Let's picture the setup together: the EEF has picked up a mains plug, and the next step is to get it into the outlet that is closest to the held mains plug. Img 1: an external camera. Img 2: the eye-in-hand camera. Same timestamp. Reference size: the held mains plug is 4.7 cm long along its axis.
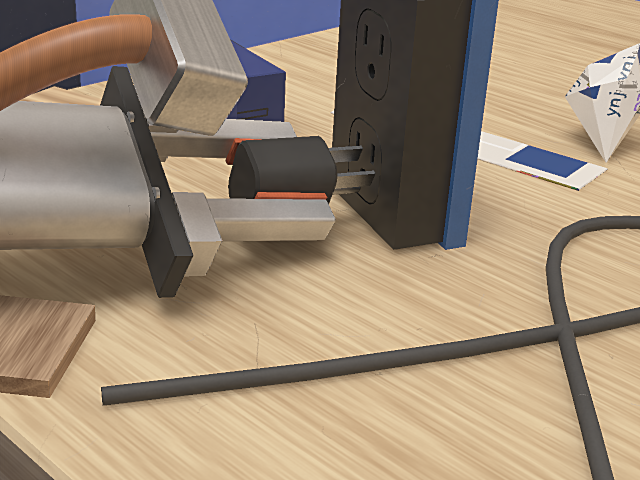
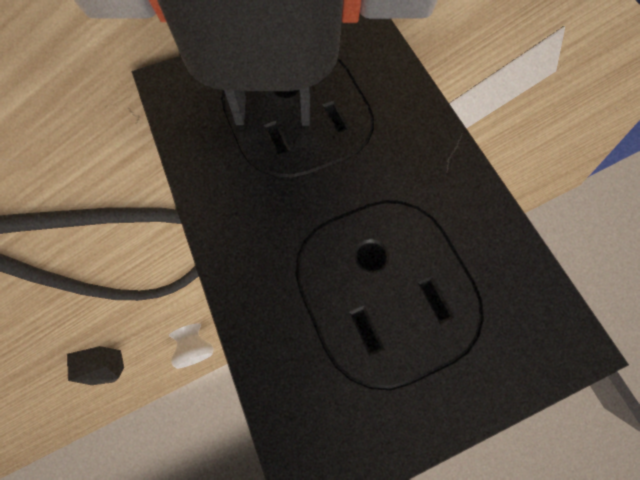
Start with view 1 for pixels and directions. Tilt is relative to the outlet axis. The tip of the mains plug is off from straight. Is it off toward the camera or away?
away
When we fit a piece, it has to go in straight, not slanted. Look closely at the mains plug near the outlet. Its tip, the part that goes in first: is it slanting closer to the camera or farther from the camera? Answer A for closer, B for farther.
B
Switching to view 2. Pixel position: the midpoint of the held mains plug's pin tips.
(274, 90)
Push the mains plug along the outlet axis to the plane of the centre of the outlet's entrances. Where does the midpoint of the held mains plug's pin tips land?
(275, 96)
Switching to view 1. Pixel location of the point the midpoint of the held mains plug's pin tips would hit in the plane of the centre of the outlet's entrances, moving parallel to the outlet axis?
(366, 174)
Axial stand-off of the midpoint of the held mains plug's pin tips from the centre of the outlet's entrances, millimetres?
1.6 mm
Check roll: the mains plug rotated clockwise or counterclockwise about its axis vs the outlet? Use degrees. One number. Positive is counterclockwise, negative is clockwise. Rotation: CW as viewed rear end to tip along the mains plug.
-23
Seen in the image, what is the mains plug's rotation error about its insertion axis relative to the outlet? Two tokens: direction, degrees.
clockwise 23
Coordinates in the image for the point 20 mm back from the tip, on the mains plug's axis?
(313, 179)
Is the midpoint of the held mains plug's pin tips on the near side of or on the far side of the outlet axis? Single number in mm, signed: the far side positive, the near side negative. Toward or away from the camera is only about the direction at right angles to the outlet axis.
-0.8
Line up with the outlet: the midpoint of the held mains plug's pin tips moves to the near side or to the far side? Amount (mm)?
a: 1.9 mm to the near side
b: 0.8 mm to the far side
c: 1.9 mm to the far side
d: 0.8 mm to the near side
b
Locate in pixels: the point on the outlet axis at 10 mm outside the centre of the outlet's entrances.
(339, 163)
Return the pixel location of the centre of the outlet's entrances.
(364, 160)
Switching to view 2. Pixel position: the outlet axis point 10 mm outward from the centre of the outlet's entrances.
(294, 69)
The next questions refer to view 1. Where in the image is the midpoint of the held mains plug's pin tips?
(362, 175)
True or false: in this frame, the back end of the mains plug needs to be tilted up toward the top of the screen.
False
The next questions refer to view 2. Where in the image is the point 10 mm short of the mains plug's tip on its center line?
(268, 52)
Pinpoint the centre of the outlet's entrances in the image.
(296, 107)
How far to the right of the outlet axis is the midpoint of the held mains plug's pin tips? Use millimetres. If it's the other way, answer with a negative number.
-4.1
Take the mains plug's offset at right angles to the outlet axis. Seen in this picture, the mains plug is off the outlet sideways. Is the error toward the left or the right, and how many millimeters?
Toward the left, 4.1 mm
